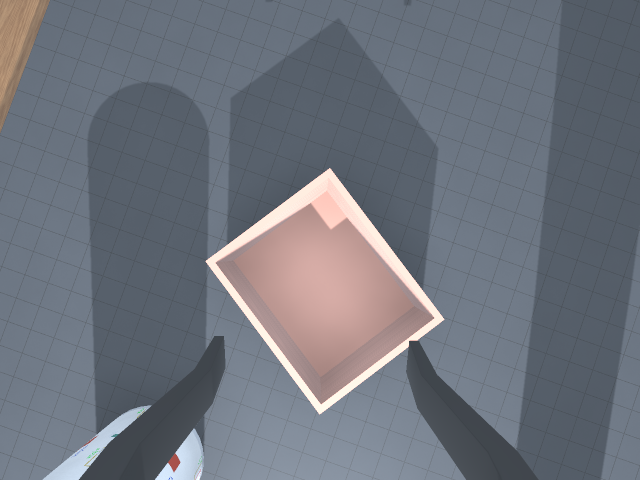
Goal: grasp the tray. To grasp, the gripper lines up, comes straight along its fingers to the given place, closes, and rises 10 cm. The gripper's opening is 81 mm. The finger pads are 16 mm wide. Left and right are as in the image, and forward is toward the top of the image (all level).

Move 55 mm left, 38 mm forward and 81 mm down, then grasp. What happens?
It's held firmly, and lifts cleanly.
